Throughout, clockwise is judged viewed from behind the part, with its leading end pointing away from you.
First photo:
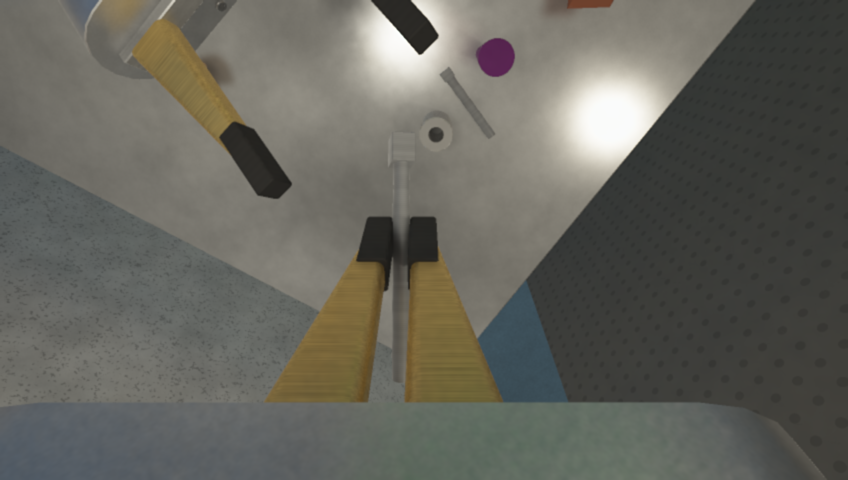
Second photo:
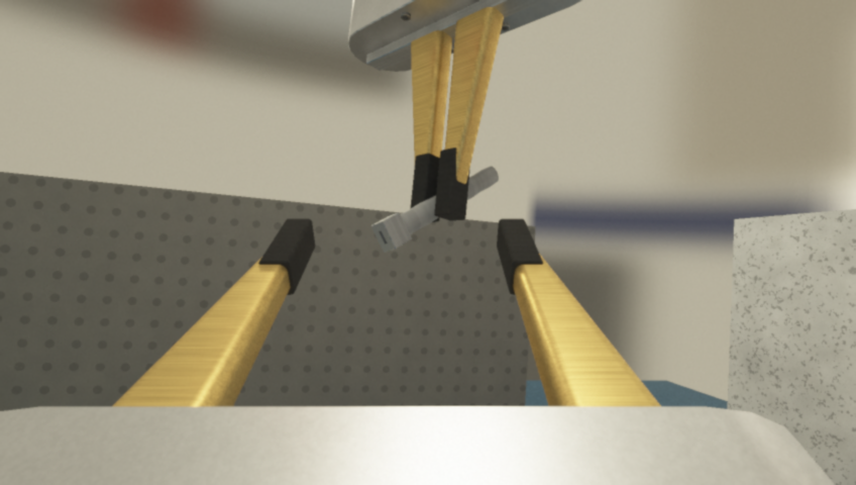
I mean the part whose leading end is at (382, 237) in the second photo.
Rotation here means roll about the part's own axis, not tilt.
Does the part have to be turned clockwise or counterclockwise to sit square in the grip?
Counterclockwise

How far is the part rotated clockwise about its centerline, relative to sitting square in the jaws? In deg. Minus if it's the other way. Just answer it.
11
